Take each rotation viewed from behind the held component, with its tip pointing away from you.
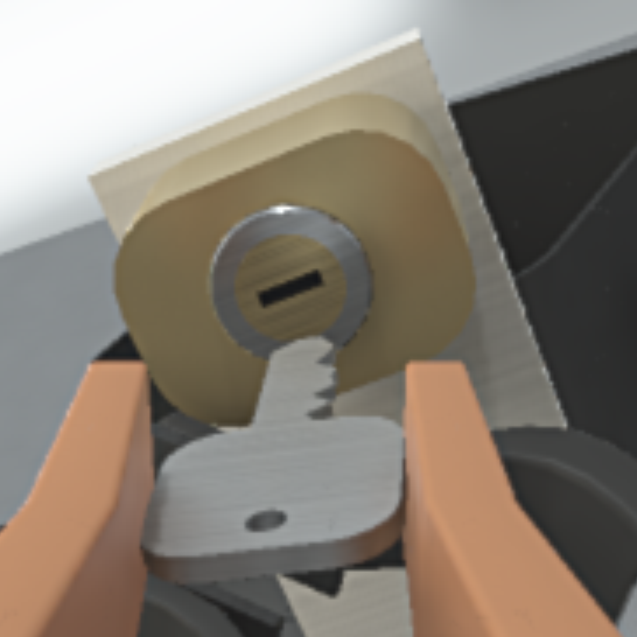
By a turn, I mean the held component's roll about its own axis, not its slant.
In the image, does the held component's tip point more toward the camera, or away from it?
away
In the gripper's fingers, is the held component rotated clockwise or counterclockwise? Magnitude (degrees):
counterclockwise, 11 degrees
